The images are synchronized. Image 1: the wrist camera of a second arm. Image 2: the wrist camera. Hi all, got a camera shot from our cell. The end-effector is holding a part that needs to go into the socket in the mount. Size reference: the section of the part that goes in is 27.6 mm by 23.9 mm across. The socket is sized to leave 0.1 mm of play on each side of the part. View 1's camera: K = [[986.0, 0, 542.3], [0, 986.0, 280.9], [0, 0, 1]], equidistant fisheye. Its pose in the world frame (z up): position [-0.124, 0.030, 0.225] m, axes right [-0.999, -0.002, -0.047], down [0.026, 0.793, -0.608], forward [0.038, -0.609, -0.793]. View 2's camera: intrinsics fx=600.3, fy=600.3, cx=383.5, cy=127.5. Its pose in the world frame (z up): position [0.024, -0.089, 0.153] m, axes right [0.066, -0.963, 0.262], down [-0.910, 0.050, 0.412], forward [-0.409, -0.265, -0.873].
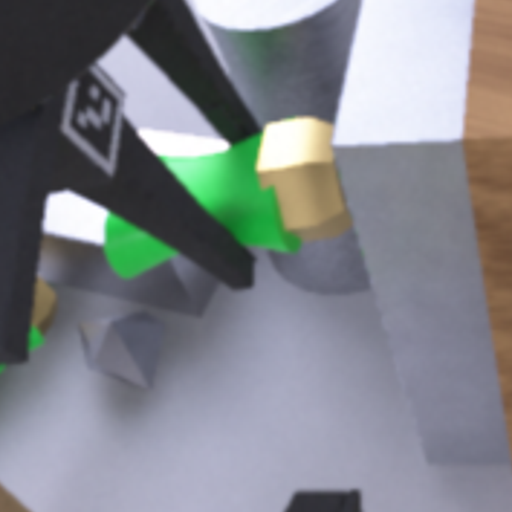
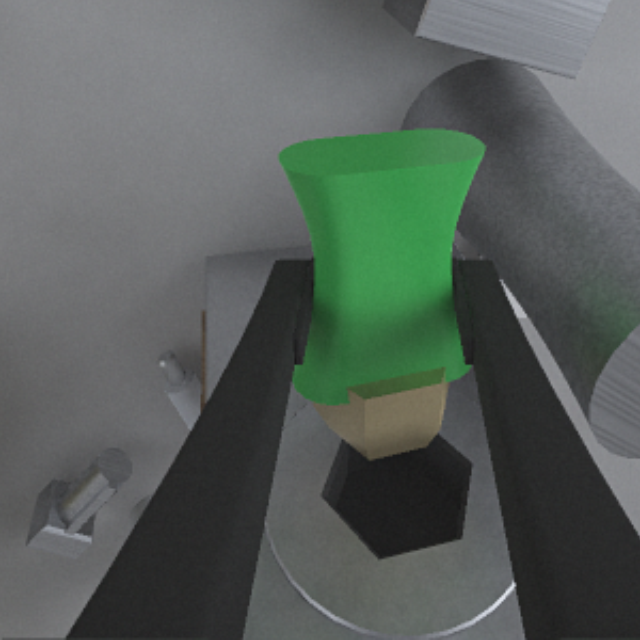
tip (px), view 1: [349, 174]
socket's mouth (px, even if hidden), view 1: [380, 142]
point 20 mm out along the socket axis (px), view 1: [290, 147]
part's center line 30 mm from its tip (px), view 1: [225, 195]
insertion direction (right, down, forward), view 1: [1.00, -0.03, -0.04]
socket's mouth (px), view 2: [399, 478]
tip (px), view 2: [383, 415]
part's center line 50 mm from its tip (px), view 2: [383, 178]
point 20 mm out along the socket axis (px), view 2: [407, 402]
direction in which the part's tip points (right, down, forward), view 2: [0.00, 0.95, 0.31]
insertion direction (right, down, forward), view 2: [-0.07, 0.91, 0.41]
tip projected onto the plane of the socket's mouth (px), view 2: [381, 444]
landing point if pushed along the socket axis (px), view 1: [386, 172]
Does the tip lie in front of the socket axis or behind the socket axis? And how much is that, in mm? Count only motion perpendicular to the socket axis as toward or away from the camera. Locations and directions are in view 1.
behind, 4 mm
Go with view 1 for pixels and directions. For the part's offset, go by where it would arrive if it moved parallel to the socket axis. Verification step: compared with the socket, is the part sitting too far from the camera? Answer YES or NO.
YES
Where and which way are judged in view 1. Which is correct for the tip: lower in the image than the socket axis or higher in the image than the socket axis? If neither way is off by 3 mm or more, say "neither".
lower
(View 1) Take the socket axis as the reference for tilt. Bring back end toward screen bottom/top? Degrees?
Toward screen top, 6°
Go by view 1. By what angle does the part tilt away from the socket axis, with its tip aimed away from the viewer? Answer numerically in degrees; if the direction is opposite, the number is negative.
-4
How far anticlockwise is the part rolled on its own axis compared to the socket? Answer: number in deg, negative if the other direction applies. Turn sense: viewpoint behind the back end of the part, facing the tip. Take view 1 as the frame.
1
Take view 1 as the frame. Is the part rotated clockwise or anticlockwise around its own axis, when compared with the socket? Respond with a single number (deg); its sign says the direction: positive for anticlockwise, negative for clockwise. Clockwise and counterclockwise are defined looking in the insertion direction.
1
